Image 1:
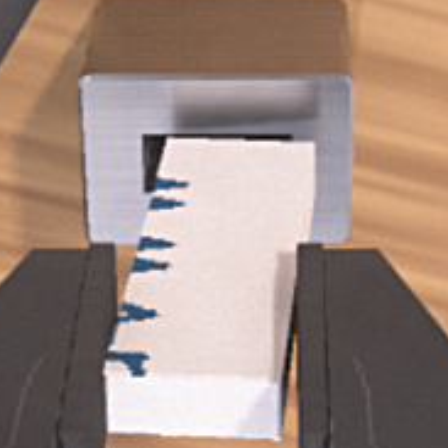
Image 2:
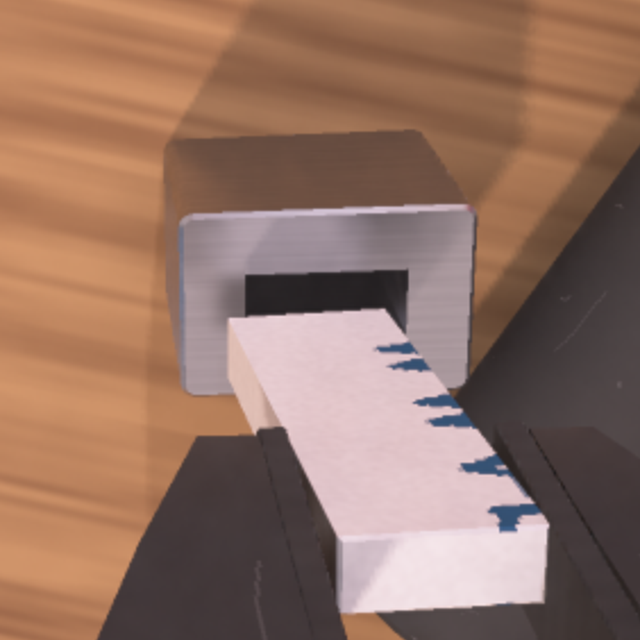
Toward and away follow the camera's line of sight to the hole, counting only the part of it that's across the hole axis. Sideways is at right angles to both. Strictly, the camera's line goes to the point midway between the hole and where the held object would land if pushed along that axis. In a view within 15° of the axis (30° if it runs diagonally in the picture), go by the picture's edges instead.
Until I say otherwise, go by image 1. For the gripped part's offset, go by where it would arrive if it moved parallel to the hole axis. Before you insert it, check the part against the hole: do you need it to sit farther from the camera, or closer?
Farther

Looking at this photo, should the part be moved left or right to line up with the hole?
It should be moved left.

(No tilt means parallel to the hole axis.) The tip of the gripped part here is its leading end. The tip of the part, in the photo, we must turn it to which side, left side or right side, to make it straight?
left

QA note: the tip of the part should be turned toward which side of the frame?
Left

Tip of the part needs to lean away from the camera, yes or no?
Yes
